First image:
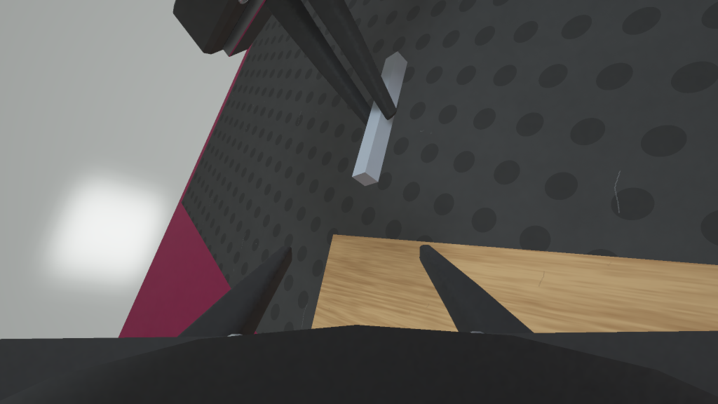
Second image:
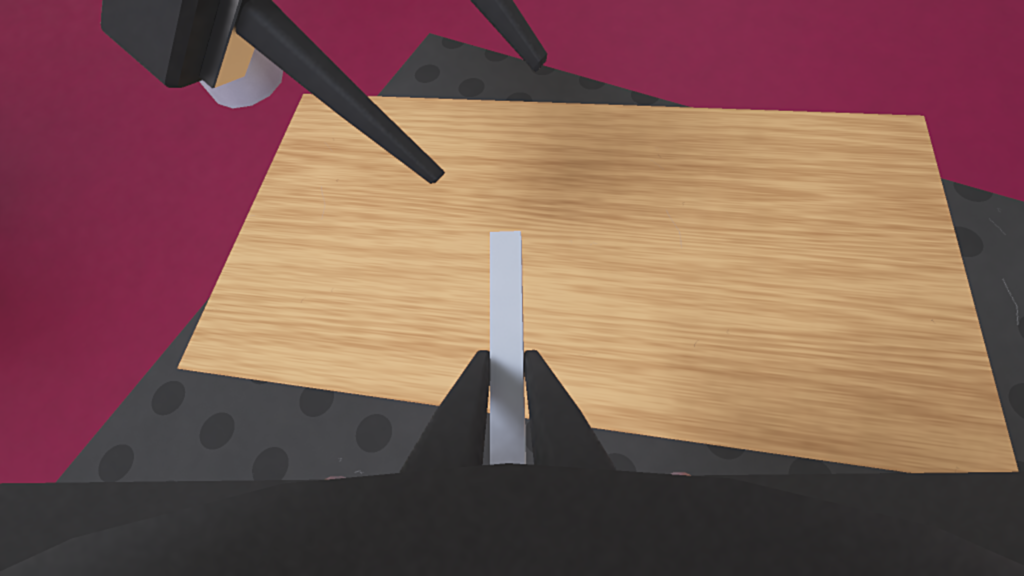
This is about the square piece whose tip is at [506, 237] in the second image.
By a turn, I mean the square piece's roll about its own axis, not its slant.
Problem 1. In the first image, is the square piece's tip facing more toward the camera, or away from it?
toward
